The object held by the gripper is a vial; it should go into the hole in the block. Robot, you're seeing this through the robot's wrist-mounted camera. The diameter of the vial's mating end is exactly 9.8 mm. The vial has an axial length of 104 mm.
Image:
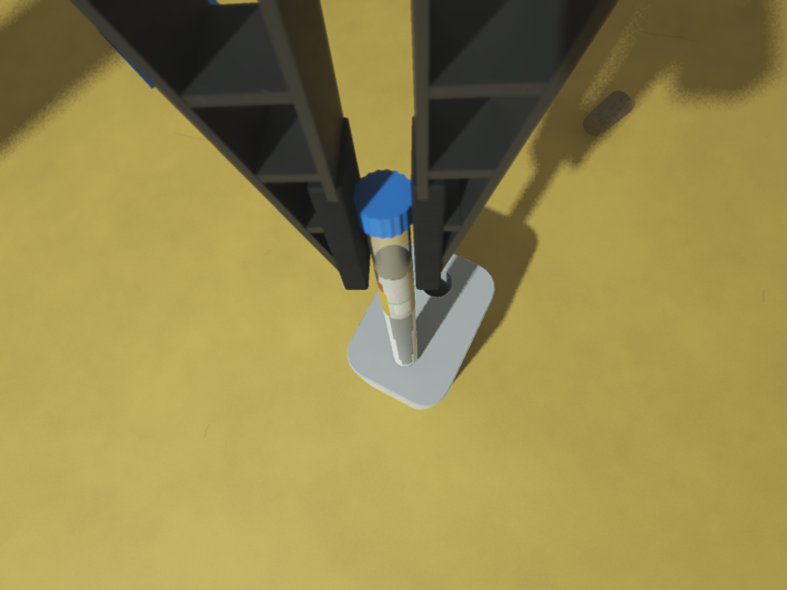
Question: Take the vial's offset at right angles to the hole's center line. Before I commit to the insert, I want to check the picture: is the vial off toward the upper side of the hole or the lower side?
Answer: It's off toward the lower side in the picture.

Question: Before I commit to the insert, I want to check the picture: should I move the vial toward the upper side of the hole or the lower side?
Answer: Move it toward the upper side in the picture.

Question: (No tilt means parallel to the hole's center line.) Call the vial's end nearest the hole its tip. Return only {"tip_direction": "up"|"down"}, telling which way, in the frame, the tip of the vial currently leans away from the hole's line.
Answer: {"tip_direction": "down"}

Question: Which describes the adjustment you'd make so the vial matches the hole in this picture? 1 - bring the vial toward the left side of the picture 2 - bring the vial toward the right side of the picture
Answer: 2

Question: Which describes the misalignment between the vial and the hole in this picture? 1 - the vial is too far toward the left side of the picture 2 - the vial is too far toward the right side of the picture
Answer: 1

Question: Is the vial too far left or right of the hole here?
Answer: left

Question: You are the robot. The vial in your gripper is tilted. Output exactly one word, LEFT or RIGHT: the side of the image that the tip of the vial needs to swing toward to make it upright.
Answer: LEFT

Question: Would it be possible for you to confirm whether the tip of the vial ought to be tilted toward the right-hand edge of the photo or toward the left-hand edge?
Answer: It ought to be tilted toward the left-hand edge.
